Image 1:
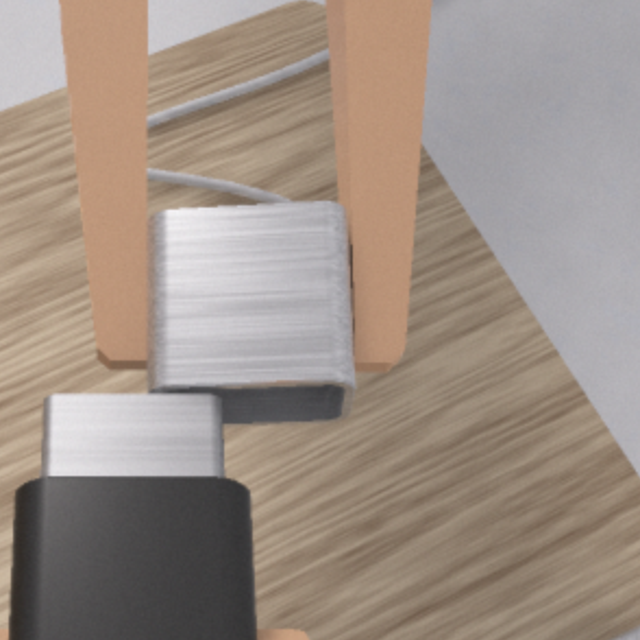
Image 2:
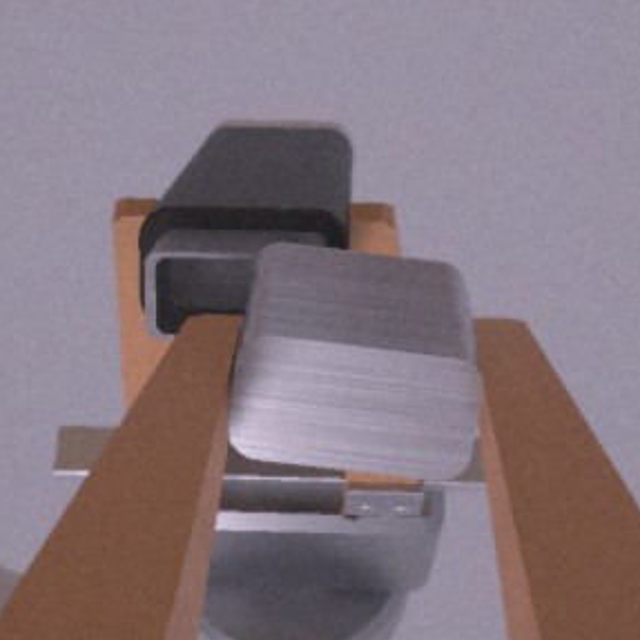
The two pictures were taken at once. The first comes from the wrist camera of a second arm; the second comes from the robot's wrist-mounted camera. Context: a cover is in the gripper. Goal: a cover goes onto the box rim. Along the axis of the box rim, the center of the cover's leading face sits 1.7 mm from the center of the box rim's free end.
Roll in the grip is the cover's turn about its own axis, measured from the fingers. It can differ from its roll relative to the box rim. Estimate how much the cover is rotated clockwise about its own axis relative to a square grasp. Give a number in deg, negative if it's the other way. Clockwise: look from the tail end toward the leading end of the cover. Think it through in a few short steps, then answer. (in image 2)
Across its leading end, its midline runs from (250, 293) to (460, 319)
Square in the fingers, that would run from (250, 305) to (461, 307)
So it's rolled about 7° clockwise
Final answer: +7
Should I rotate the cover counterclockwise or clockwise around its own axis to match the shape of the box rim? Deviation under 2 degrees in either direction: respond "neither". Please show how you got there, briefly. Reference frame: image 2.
Across its leading end, its midline runs from (250, 293) to (460, 319)
Matched to the box rim, that would run from (250, 304) to (461, 309)
So it's rolled about 6° clockwise
Final answer: counterclockwise
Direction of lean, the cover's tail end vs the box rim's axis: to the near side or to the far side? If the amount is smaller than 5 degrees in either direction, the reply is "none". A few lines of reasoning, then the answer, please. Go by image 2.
If it were straight, the cover would be seen about 17° from end-on
It's seen about 26° from end-on
Its tail end leans 26 - 17 = 9° to the far side, so its leading end points to the near side
Final answer: far side
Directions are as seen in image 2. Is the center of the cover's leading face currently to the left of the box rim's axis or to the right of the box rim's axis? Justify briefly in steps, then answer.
Leading end at (355, 306), box rim at (234, 297)
Gap along the axis ≈ 1.7 mm
Pushed straight on, it lands at (355, 303)
Its miss has a component of 120.5 px right
Scale that way ≈ 7.43 px/mm
Offset = 120.5 / 7.43 = 16.2 mm
Final answer: right
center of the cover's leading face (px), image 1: (250, 406)
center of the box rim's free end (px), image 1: (132, 418)
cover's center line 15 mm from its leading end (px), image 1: (248, 306)
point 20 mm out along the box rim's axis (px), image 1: (132, 298)
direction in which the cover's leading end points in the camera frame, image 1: [0.00, 0.97, -0.25]
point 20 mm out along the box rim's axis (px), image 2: (217, 344)
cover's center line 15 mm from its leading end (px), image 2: (355, 361)
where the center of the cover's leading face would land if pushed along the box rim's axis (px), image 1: (251, 416)
